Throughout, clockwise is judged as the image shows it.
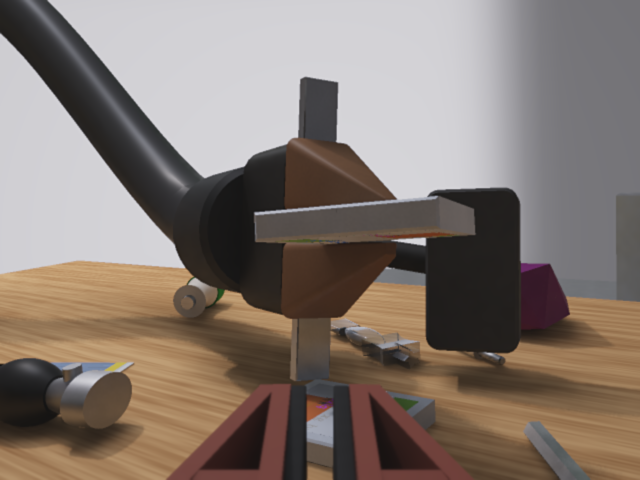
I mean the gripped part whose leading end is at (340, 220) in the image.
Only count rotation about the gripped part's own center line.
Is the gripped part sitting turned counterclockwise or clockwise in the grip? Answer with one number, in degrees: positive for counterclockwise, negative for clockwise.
5
